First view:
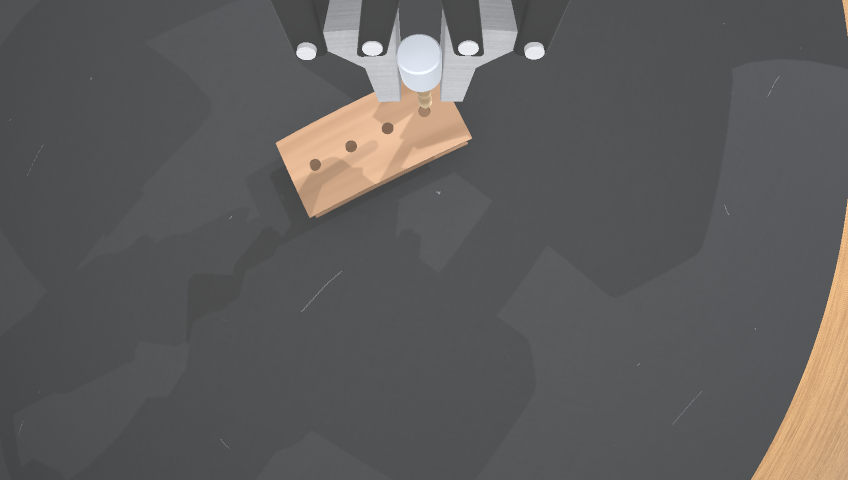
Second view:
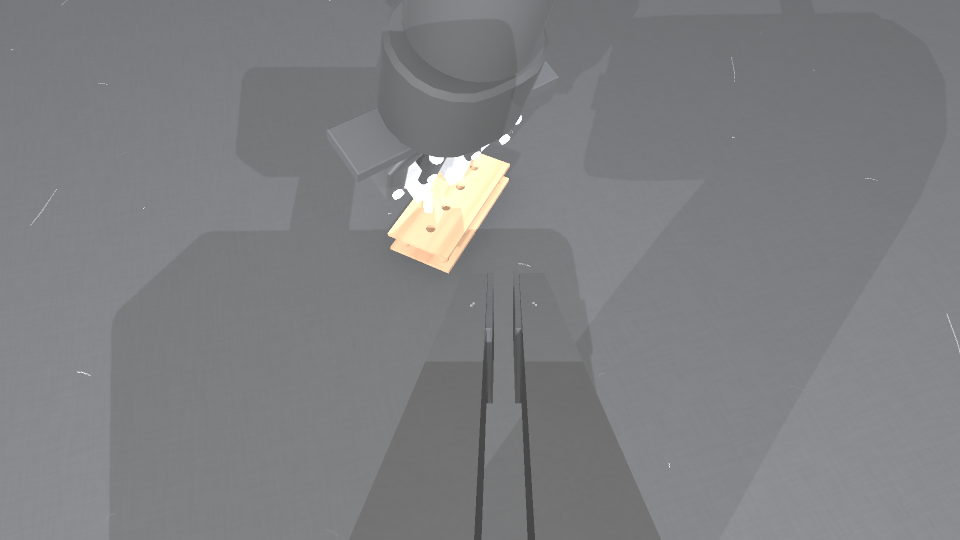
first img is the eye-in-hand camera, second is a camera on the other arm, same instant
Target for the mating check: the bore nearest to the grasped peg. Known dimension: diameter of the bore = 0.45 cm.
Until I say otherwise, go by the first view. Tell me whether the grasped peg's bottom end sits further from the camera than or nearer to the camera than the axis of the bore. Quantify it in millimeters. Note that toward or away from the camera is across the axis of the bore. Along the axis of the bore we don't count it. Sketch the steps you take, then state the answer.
The first view: tip at [425, 102], bore at [424, 111]
The second view: tip at [428, 210], bore at [430, 228]
Let g be the gap along the axis, d the offset away from the first view's camera, and s the offset to the right in the first view
s ≈ 0.0 mm
In the first view it looks 2.9 mm out along the axis: 0.27 g + 0.96 d = 2.9
In the second view it looks 8.3 mm out along the axis: 0.63 g - 0.72 d - 0.3 s = 8.3
Solving: g = 12.6 mm, d = -0.5 mm
=> 0.5 mm nearer
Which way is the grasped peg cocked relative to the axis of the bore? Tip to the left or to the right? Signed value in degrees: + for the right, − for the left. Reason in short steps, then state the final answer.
Tip at [425, 102]
30 mm back along its center line: [421, 70]
If it were straight, that would be at [429, 70]
The difference has a component of 8.7 px to the left
At about 3.81 px/mm, that's 8.7 / 3.81 = 2.3 mm
Its tail end leans asin(2.3 / 30) = 4° that way, so its tip points to the right
=> 4
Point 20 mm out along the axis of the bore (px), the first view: [426, 94]
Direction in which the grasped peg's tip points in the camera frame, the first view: [0.04, -0.07, 1.00]
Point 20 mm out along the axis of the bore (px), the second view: [427, 200]
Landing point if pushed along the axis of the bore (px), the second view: [430, 227]
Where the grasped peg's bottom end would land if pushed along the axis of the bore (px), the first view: [424, 112]
